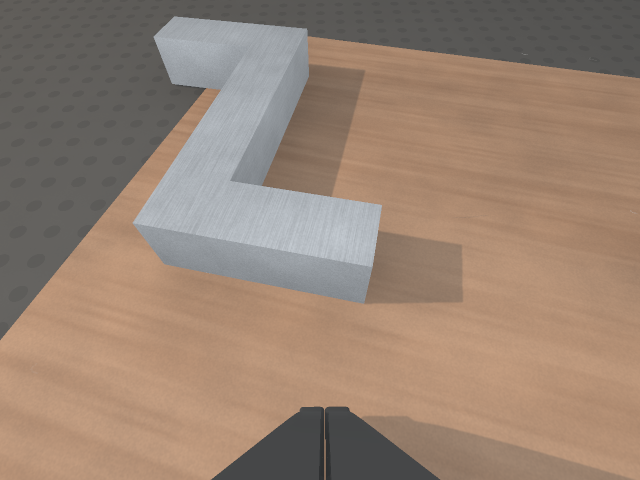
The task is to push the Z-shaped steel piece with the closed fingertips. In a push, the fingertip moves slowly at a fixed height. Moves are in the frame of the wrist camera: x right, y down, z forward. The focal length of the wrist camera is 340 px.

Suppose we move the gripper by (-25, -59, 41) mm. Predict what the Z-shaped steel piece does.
It slides along with almost no turn.

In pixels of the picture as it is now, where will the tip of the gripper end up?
(257, 213)

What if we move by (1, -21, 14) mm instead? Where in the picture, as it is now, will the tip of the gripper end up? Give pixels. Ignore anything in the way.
(326, 331)
